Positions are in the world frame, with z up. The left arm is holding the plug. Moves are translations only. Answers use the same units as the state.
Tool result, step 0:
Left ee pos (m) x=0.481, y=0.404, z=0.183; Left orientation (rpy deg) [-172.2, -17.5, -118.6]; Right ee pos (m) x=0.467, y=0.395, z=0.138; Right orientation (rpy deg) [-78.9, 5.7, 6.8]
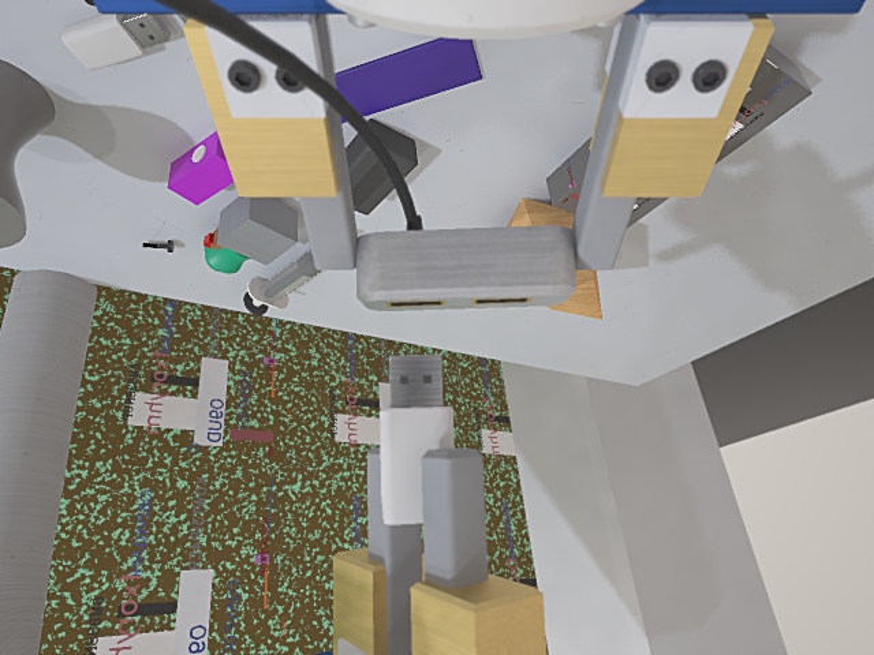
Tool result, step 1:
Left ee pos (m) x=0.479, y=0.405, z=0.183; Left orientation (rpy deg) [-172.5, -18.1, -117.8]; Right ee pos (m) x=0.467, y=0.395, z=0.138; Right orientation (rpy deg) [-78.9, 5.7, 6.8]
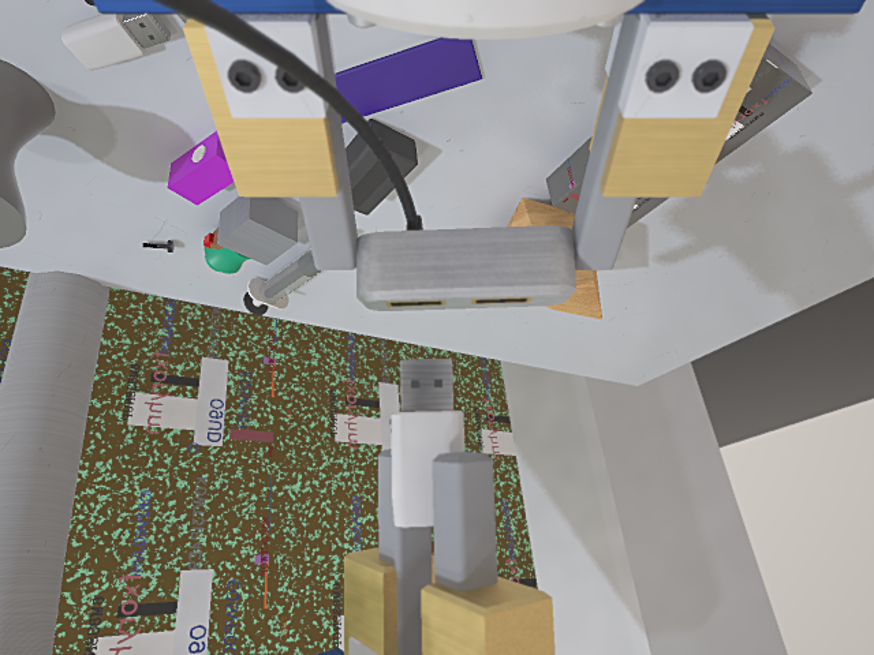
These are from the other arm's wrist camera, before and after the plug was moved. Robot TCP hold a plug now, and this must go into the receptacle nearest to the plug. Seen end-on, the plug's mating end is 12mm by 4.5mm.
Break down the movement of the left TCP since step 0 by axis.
x=-0.002, y=0.001, z=0.000
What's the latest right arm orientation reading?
[-78.9, 5.7, 6.8]
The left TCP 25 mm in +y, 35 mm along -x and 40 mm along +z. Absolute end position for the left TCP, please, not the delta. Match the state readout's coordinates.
x=0.444, y=0.430, z=0.223
